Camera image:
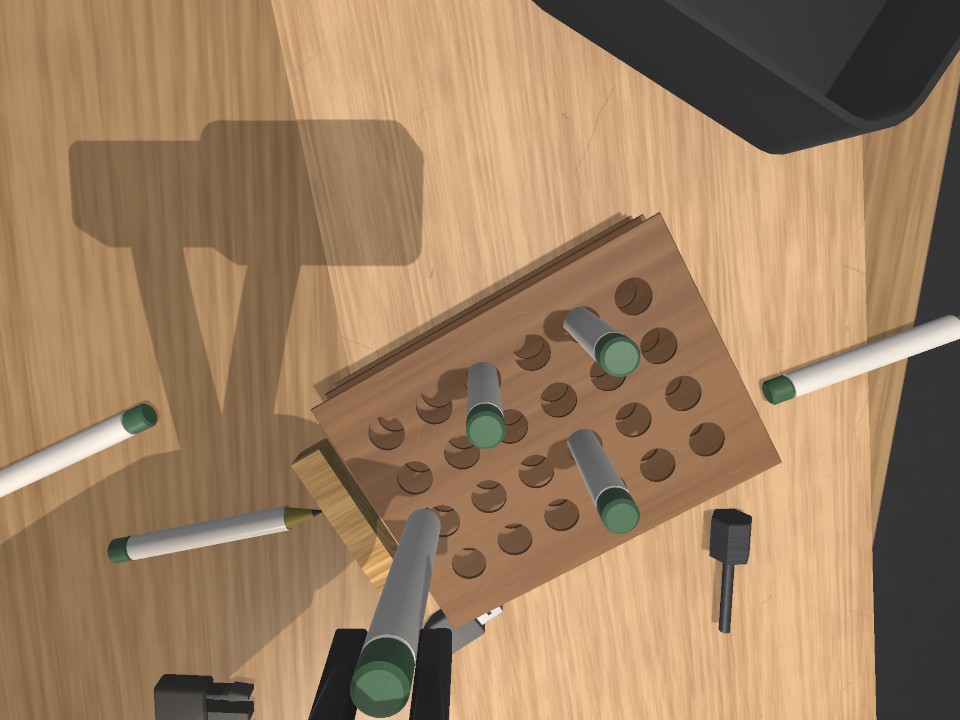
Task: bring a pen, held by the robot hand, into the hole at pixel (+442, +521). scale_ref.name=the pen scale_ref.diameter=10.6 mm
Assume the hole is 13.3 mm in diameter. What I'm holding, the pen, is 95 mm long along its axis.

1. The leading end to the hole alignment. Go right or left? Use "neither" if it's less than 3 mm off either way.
right

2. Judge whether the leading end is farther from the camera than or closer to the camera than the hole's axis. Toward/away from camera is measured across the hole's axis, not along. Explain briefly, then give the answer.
Leading end at (427,508), hole at (442,521)
Gap along the axis ≈ 23.8 mm
Pushed straight in, it lands at (432,479)
Its miss has a component of 39.9 px closer to the camera
Scale that way ≈ 2.48 px/mm
Offset = 39.9 / 2.48 = 16.1 mm
Answer: closer

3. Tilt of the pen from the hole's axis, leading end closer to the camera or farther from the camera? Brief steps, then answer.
Leading end at (427,508)
50 mm back along its center line: (409,577)
If it were straight, that would be at (412,599)
The difference has a component of 20.9 px closer to the camera
At about 3.6 px/mm, that's 20.9 / 3.6 = 5.8 mm
Its rear end leans asin(5.8 / 50) = 7° that way, so its leading end points farther from the camera
Answer: farther

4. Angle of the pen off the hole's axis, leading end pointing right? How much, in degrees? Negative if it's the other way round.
2
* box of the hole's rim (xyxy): [425, 505, 459, 537]
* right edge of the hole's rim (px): (459,523)
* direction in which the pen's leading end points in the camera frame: [0.00, -0.09, 1.00]
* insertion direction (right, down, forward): [-0.01, -0.21, 0.98]
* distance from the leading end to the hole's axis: 17.1 mm
